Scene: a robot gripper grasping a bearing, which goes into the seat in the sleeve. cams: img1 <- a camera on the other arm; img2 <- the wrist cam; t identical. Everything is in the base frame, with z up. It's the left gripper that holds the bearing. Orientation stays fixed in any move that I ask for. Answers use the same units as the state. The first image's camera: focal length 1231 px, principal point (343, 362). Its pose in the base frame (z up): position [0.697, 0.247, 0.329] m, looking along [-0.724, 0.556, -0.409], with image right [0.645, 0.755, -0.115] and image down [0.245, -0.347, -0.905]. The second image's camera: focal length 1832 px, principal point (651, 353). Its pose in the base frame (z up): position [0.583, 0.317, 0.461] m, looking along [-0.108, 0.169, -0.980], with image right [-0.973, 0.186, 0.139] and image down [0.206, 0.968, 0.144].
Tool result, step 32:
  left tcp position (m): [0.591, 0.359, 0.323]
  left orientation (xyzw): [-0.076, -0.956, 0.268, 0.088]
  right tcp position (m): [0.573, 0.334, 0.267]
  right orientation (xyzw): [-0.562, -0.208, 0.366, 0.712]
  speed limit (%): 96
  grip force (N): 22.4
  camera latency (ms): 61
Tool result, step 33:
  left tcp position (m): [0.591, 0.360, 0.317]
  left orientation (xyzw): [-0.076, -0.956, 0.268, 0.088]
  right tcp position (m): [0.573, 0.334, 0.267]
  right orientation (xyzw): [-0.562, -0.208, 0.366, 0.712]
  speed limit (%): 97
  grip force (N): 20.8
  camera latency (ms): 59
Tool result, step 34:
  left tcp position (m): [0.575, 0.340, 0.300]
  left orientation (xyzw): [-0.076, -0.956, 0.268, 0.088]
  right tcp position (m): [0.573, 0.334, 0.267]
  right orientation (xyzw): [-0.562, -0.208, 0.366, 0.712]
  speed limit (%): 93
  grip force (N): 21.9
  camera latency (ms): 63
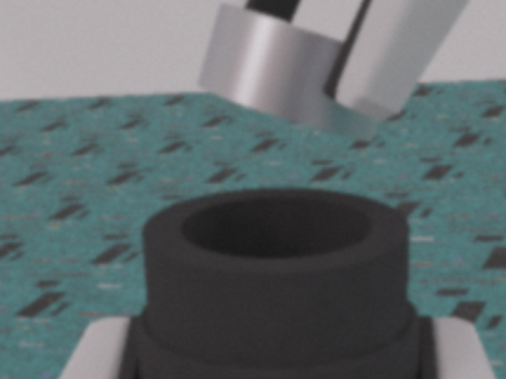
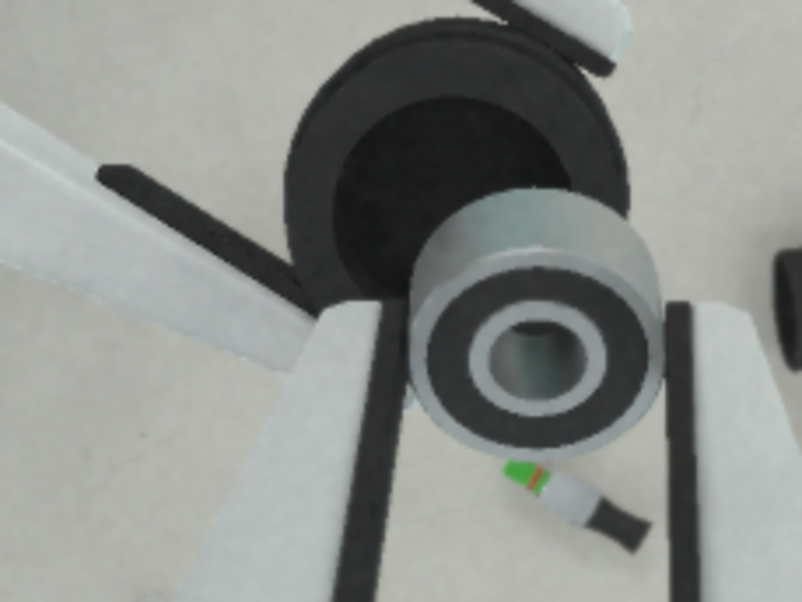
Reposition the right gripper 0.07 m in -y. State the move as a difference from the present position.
[0.000, -0.070, 0.000]
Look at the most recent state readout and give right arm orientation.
[-0.562, -0.208, 0.366, 0.712]
